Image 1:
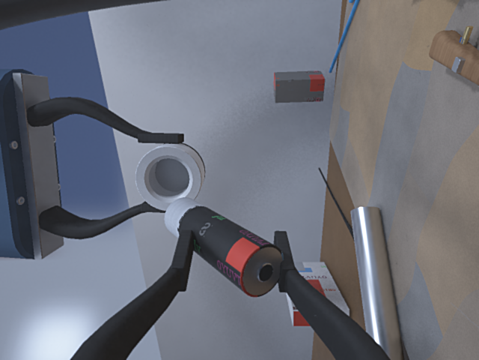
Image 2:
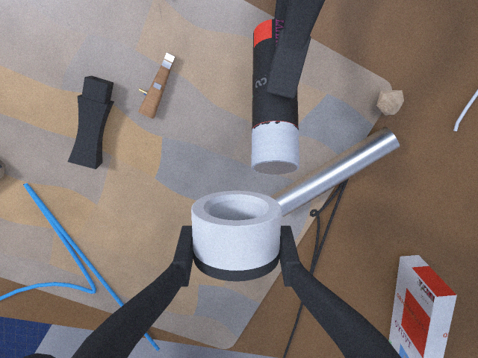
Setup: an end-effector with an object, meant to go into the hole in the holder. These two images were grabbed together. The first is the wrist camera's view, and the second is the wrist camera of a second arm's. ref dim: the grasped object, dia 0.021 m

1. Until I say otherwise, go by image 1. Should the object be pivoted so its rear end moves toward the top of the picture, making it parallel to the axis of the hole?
Yes

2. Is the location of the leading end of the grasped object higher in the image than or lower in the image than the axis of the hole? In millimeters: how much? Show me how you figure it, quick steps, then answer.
Tip at (182, 215), hole at (168, 179)
Gap along the axis ≈ 13.7 mm
Pushed straight in, it lands at (186, 208)
Its miss has a component of 29.0 px toward the bottom of the picture
Scale that way ≈ 1.69 px/mm
Offset = 29.0 / 1.69 = 17.2 mm
So: Lower, 17.2 mm

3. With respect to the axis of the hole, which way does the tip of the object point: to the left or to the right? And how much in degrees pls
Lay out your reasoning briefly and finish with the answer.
Tip at (182, 215)
50 mm back along its center line: (233, 251)
If it were straight, that would be at (162, 256)
The difference has a component of 68.7 px to the right
At about 2.45 px/mm, that's 68.7 / 2.45 = 28.0 mm
Its rear end leans asin(28.0 / 50) = 34° that way, so its tip points to the left
So: Left, 34 degrees
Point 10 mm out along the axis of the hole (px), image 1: (164, 183)
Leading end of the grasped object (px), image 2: (275, 168)
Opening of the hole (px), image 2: (236, 206)
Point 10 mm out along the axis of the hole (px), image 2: (236, 183)
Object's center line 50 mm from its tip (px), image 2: (274, 68)
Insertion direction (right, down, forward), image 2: [0.00, 0.95, 0.31]
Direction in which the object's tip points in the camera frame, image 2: [-0.03, 0.96, -0.27]
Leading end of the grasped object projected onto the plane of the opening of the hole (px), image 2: (274, 197)
